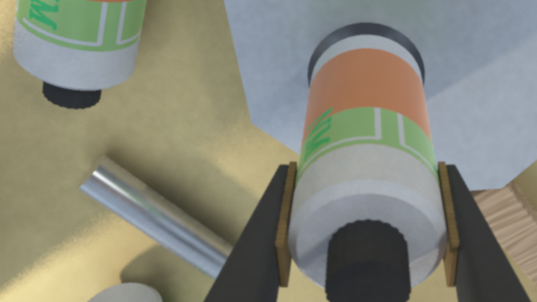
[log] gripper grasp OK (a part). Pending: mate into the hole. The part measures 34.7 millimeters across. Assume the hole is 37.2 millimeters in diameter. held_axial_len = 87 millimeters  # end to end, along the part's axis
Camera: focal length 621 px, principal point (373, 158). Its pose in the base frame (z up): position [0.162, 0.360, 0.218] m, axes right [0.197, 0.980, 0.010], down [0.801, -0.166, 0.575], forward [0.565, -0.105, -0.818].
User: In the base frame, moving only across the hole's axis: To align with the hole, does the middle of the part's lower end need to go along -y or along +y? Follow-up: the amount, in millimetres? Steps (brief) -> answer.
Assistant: Move right ≈ -0.1 mm, along [0.20, 0.98, 0.00]
Move farther from the camera ≈ -0.9 mm, along [0.98, -0.20, 0.00]
y: -0.1 × 0.98 + -0.9 × -0.2 = 0.1 mm
Answer: 0.1 mm +y
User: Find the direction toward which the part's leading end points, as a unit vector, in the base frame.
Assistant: [0.00, 0.00, -1.00]
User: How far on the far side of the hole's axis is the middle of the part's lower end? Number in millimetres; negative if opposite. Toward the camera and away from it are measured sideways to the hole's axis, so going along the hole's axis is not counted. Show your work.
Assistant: Leading end at (366, 83), hole at (366, 77)
Gap along the axis ≈ 2.0 mm
Pushed straight in, it lands at (366, 80)
Its miss has a component of 2.7 px farther from the camera
Scale that way ≈ 2.82 px/mm
Offset = 2.7 / 2.82 = 1.0 mm
Answer: 1.0
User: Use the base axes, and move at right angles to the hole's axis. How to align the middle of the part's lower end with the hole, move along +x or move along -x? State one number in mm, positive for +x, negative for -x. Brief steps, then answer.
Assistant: Move right ≈ -0.1 mm, along [0.20, 0.98, 0.00]
Move farther from the camera ≈ -0.9 mm, along [0.98, -0.20, 0.00]
x: -0.1 × 0.2 + -0.9 × 0.98 = -0.9 mm
Answer: -0.9
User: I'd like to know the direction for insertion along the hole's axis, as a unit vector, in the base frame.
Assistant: [0.00, 0.00, -1.00]
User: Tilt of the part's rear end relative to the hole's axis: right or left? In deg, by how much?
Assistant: 0°
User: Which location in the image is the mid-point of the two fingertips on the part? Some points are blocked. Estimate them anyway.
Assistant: (367, 181)
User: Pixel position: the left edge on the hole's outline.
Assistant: (307, 77)
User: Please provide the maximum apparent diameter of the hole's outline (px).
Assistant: 117
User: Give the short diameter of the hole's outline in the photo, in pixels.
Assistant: 104
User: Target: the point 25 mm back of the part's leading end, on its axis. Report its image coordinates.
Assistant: (366, 125)
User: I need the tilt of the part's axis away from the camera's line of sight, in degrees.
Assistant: 28
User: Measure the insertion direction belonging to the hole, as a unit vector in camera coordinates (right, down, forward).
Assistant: [-0.01, -0.57, 0.82]
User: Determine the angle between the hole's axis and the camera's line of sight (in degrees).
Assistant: 28
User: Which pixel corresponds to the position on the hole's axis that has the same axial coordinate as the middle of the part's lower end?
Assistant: (366, 80)
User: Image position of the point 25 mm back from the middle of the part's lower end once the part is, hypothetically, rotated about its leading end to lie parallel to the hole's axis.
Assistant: (366, 125)
